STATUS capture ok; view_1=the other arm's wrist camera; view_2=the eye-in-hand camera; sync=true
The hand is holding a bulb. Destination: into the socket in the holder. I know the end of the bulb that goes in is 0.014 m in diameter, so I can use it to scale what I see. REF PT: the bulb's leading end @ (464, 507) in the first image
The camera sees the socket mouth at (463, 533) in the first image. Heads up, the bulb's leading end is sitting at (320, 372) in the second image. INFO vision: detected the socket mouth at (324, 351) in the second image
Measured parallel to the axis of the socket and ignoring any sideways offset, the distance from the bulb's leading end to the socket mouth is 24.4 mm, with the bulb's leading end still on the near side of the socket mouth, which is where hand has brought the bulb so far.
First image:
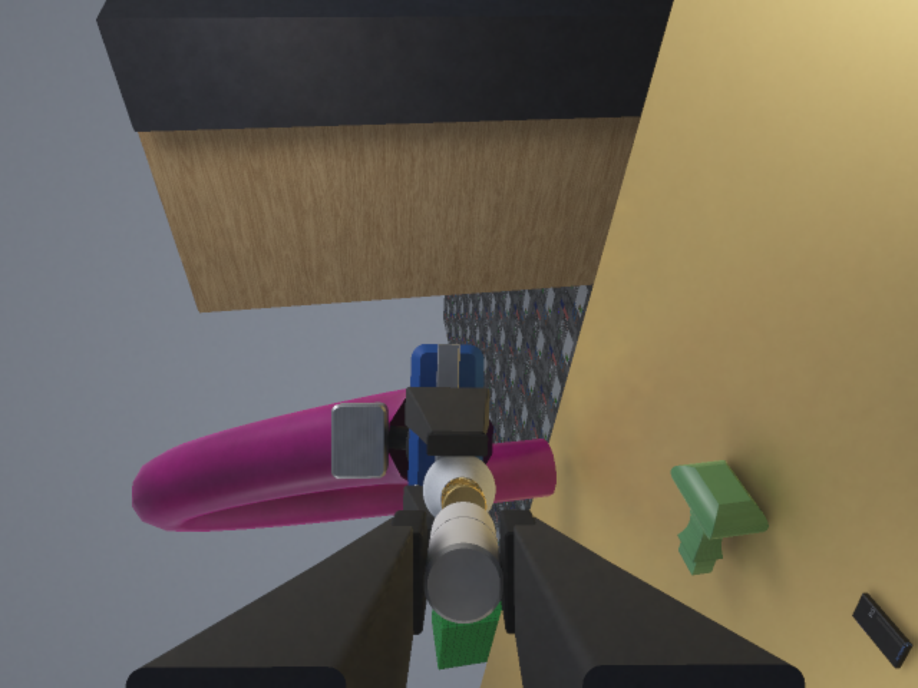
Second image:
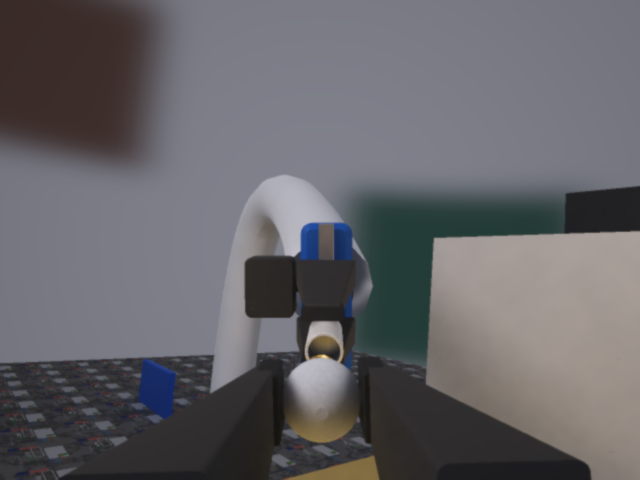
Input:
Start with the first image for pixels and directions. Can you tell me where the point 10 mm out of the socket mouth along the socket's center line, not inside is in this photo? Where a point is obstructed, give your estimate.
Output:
(463, 523)
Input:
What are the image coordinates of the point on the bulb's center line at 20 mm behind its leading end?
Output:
(460, 494)
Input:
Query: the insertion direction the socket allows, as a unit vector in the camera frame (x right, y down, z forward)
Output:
[0.00, 0.00, -1.00]
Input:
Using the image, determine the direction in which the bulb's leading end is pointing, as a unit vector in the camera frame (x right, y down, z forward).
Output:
[0.06, -0.04, -1.00]
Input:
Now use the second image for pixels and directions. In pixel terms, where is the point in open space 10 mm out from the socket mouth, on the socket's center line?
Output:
(323, 359)
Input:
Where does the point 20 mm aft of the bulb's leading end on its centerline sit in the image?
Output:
(321, 389)
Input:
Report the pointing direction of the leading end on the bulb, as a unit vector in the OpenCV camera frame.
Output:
[-0.01, 0.01, 1.00]
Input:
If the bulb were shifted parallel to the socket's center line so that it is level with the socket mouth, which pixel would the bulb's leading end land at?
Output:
(322, 353)
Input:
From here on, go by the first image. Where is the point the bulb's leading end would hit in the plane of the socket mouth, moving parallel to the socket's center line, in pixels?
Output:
(465, 530)
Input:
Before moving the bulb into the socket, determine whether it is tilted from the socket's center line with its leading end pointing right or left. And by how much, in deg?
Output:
4 degrees right
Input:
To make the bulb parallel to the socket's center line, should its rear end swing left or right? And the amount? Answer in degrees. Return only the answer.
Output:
4 degrees right
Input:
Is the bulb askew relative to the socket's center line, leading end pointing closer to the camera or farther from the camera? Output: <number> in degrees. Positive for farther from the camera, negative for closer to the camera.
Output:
-2
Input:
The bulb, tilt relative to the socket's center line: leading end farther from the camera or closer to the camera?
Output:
Closer
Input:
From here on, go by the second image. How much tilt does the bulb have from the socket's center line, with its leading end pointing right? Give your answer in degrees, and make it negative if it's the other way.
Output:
-2
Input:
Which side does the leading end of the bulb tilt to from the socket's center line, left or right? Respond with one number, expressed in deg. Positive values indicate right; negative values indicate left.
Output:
-2
